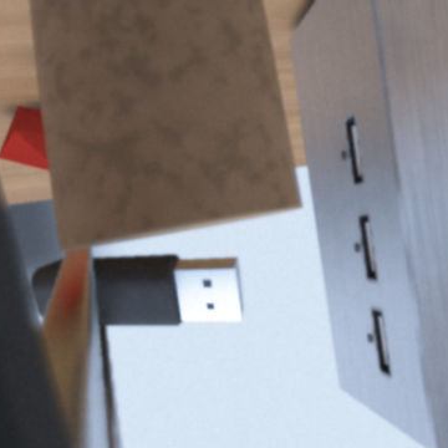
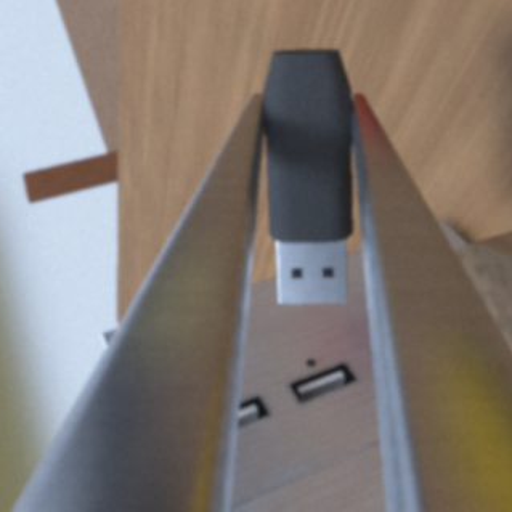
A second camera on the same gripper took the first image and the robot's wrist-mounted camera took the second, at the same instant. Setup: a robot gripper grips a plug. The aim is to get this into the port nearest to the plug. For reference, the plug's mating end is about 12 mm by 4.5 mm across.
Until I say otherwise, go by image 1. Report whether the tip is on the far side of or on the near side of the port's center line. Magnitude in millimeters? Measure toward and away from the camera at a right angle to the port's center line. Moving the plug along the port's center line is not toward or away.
2.8 mm to the near side

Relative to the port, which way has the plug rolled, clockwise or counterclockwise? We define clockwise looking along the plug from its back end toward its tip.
Clockwise

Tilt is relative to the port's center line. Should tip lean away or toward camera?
away

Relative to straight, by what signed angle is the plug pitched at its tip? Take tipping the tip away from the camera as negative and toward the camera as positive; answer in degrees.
+17°

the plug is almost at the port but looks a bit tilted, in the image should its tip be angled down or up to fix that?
its tip should be angled up.

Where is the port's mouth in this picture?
x=367, y=247

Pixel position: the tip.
x=240, y=288

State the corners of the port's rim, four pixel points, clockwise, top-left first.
x=358, y=216, x=368, y=214, x=377, y=280, x=367, y=278

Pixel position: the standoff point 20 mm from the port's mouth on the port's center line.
x=264, y=264

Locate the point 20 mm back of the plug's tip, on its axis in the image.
x=141, y=290

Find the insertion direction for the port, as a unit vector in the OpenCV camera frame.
[0.98, -0.16, -0.10]

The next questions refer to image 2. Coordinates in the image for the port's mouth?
x=323, y=382

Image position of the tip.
x=313, y=298

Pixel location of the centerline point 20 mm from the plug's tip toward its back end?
x=310, y=188

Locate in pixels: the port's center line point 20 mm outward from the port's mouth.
x=323, y=305

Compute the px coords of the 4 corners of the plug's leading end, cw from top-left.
x=279, y=294, x=347, y=292, x=348, y=303, x=278, y=304

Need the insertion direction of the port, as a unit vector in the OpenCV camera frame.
[0.00, 0.87, 0.50]

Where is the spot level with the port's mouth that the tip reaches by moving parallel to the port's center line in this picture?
x=313, y=400

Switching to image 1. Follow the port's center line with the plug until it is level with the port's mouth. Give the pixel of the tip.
x=376, y=266

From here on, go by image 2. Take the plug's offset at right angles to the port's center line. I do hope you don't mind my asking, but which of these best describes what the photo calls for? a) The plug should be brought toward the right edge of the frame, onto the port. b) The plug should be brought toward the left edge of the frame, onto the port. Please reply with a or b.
a

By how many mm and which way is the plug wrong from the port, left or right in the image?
1.9 mm left

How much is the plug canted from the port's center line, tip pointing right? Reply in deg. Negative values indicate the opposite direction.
2
